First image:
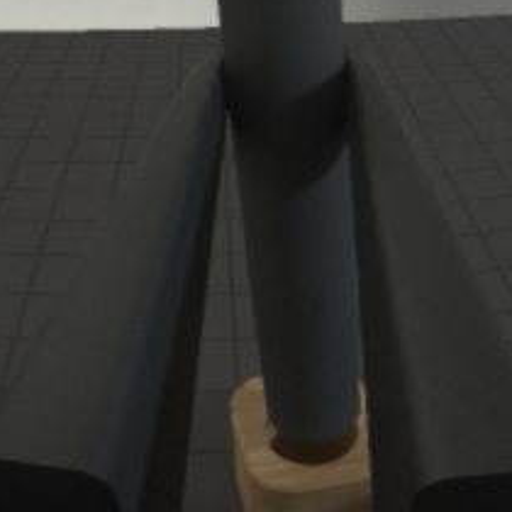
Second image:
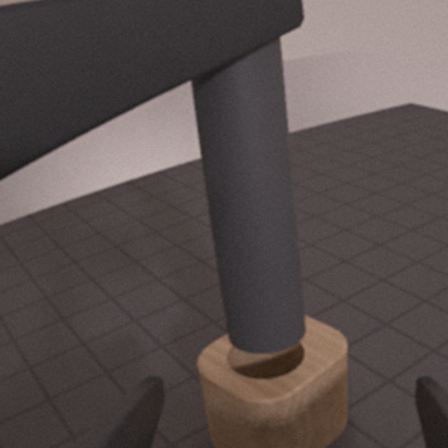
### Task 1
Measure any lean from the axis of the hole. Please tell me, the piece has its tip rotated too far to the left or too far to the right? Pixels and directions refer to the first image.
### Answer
Too far to the right.

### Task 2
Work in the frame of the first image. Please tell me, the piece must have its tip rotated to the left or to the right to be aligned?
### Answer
To the left.

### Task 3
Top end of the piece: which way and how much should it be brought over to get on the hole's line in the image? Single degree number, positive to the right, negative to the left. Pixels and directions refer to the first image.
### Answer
4°

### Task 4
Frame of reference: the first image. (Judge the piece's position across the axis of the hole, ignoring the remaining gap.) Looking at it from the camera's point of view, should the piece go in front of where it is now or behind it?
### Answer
front
